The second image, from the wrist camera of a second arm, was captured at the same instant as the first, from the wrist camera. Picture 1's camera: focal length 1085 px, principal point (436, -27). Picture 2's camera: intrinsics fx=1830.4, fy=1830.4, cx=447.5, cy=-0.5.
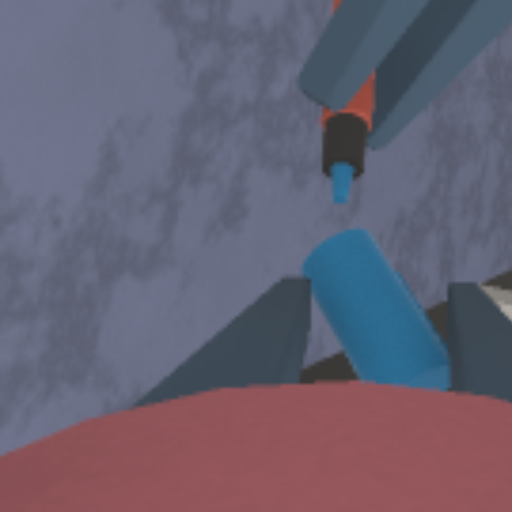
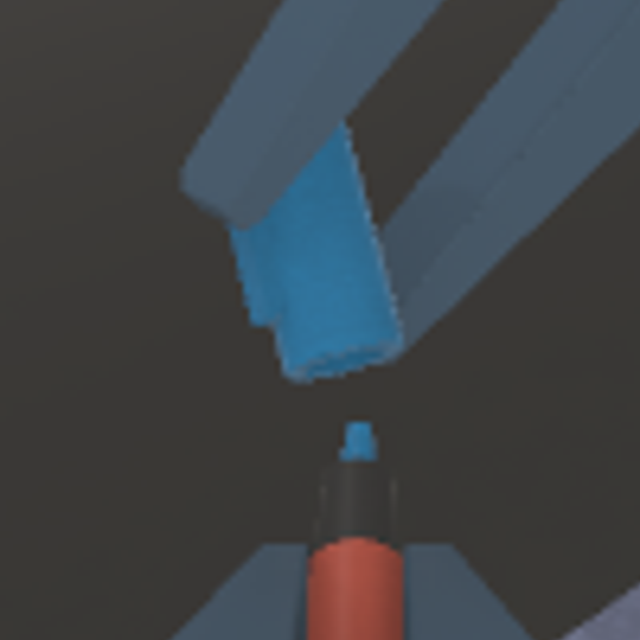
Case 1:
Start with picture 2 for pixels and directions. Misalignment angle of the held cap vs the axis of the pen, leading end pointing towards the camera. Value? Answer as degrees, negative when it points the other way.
-28

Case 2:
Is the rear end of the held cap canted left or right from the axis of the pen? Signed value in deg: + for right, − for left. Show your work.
Leading end at (345, 362)
20 mm back along its center line: (302, 191)
If it were straight, that would be at (349, 226)
The difference has a component of 46.8 px left
At about 8.62 px/mm, that's 46.8 / 8.62 = 5.4 mm
Its rear end leans asin(5.4 / 20) = 16° that way, so its leading end points right
So: -16

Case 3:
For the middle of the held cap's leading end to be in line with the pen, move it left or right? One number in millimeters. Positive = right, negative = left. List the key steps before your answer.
Leading end at (345, 362), pen at (359, 428)
Gap along the axis ≈ 9.6 mm
Pushed straight on, it lands at (343, 434)
Its miss has a component of 15.9 px left
Scale that way ≈ 9.45 px/mm
Offset = 15.9 / 9.45 = 1.7 mm
So: 1.7
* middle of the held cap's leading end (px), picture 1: (336, 254)
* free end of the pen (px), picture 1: (339, 200)
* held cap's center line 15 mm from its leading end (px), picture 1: (379, 325)
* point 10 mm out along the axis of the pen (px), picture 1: (335, 250)
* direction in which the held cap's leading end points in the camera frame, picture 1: [-0.52, -0.62, 0.59]
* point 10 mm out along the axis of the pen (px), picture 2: (361, 353)
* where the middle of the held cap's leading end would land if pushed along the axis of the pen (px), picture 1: (340, 206)

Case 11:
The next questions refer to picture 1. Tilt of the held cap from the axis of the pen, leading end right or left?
left

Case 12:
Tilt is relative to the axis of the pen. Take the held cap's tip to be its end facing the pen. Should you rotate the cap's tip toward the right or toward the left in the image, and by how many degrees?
Toward the right, 31°
